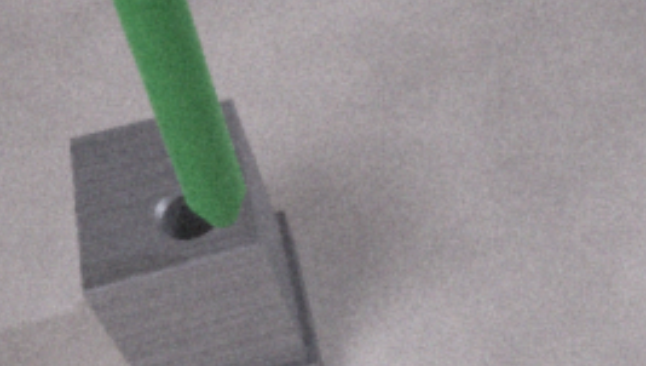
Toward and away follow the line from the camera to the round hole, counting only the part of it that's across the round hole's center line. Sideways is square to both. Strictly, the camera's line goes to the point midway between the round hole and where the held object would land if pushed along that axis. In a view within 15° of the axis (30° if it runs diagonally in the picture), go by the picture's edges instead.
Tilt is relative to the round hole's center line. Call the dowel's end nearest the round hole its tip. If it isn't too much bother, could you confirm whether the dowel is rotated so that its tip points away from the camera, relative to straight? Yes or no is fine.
No

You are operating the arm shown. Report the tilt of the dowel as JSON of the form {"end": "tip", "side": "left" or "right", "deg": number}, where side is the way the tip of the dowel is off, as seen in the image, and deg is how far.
{"end": "tip", "side": "left", "deg": 4}

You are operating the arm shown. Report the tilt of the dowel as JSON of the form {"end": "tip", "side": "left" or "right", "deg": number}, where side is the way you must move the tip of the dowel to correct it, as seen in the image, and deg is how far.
{"end": "tip", "side": "right", "deg": 4}

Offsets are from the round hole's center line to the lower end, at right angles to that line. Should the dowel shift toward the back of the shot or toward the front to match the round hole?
Toward the back

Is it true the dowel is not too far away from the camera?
Yes

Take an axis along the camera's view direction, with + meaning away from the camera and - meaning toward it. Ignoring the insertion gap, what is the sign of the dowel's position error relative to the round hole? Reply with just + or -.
-

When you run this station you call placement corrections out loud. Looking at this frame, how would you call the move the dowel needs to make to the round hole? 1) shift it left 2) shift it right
1
